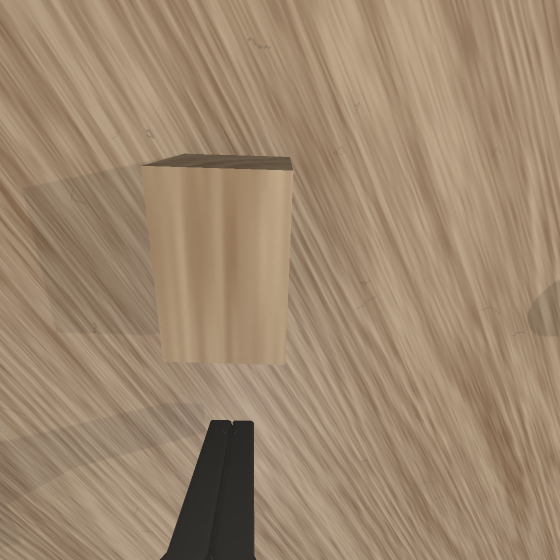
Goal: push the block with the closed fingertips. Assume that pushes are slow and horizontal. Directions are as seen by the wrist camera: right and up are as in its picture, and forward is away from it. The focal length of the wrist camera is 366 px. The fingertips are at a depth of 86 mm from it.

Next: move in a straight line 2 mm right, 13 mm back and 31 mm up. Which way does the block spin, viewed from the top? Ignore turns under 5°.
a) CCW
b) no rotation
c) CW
b

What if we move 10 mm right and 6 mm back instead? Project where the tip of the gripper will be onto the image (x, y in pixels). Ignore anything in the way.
(273, 449)
